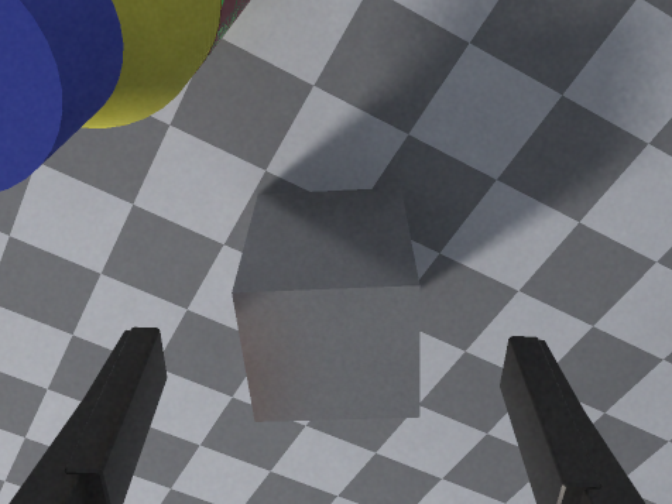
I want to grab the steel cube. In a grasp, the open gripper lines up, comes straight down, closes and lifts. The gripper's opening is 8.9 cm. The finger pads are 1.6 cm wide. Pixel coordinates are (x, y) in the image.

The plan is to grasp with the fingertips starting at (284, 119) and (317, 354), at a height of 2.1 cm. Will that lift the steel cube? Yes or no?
Yes
